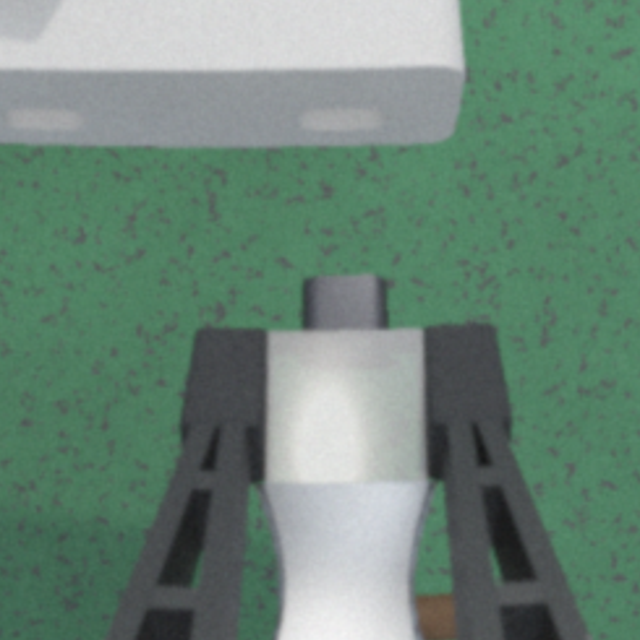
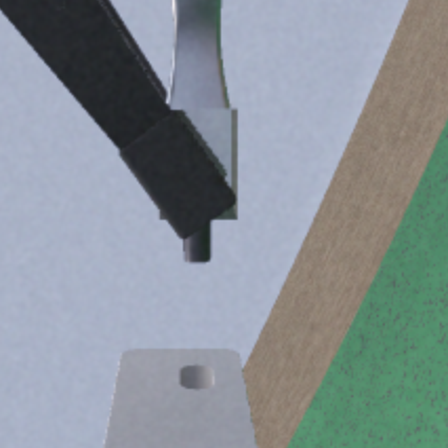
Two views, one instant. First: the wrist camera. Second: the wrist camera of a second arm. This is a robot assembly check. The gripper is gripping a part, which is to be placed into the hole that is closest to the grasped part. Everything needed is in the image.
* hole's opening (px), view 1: (342, 119)
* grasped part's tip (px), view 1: (344, 280)
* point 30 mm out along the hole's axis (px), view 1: (345, 324)
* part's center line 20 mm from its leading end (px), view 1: (346, 427)
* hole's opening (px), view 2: (196, 376)
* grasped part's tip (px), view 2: (197, 256)
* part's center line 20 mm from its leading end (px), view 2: (196, 148)
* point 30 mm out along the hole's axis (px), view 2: (197, 224)
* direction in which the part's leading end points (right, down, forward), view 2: [0.01, 0.99, 0.12]
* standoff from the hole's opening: 23.9 mm
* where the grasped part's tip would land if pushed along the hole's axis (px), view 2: (196, 376)
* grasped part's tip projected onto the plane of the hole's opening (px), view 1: (342, 119)
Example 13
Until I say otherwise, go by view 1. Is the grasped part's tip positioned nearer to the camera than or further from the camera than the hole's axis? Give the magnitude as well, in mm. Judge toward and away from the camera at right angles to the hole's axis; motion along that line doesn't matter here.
0.0 mm
